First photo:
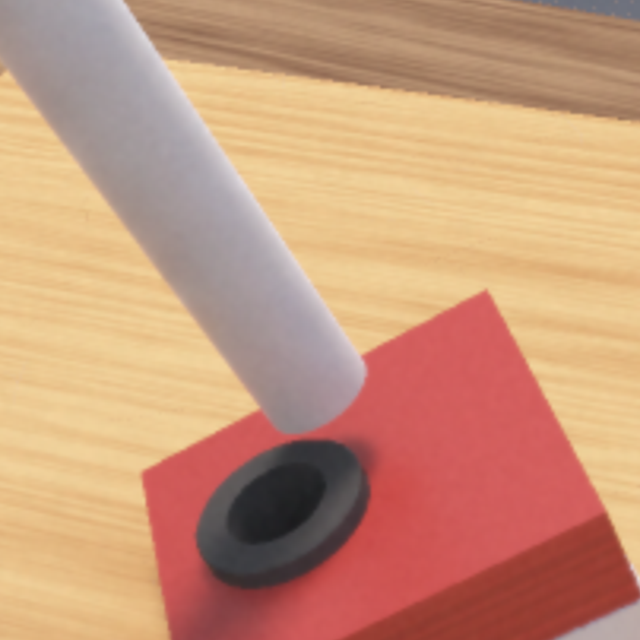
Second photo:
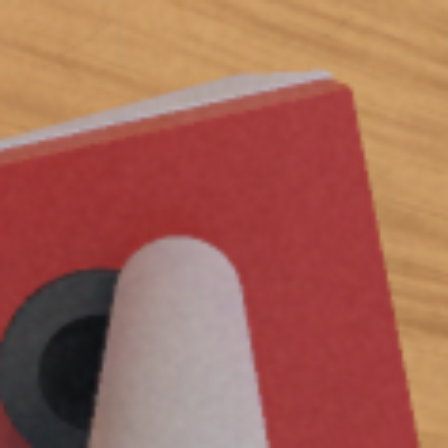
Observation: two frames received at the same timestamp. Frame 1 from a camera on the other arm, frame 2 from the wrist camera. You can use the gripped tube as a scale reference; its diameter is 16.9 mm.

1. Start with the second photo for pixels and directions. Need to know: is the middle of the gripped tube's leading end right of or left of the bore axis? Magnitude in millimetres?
right, 10.6 mm
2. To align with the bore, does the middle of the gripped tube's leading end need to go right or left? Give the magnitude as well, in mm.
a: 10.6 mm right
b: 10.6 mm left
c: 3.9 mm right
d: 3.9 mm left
b
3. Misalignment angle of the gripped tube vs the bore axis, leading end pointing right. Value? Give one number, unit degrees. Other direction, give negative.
4
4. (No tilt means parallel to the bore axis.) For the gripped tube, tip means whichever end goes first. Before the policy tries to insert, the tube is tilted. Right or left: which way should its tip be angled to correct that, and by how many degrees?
Left, 4 degrees
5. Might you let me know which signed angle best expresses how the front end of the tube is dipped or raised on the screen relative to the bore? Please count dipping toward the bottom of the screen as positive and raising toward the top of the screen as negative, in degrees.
-2°
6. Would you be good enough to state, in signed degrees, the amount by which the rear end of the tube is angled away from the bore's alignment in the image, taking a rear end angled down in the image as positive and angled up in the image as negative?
+2°
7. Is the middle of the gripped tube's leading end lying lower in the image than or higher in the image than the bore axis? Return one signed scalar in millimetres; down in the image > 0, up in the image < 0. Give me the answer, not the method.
-12.5
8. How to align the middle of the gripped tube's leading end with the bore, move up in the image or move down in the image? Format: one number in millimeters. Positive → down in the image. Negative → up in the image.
12.5
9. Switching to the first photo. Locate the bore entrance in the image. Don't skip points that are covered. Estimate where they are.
(275, 502)
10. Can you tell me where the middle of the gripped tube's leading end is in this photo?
(317, 392)
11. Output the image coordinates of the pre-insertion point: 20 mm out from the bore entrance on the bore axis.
(216, 410)
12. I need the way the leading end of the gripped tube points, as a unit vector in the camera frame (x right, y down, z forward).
[0.54, 0.56, 0.63]
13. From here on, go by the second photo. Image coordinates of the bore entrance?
(99, 373)
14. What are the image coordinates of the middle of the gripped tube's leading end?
(178, 298)
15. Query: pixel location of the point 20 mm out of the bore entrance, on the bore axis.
(102, 418)
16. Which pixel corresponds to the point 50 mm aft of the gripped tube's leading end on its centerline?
(178, 429)
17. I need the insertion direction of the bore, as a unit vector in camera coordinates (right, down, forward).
[-0.07, -0.17, 0.98]
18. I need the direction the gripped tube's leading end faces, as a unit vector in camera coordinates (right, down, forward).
[0.00, -0.20, 0.98]
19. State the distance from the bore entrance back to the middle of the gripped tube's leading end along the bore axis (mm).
7.8 mm
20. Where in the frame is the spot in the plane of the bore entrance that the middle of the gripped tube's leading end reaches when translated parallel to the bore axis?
(174, 285)
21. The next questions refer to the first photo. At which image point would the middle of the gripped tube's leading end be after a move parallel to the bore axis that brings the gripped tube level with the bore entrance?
(337, 428)
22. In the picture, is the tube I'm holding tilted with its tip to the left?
No
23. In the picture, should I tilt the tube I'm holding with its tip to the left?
Yes
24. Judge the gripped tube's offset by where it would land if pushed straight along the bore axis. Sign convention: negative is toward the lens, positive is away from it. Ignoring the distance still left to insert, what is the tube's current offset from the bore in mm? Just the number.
8.2
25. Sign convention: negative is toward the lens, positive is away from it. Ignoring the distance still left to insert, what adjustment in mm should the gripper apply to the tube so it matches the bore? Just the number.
-8.2
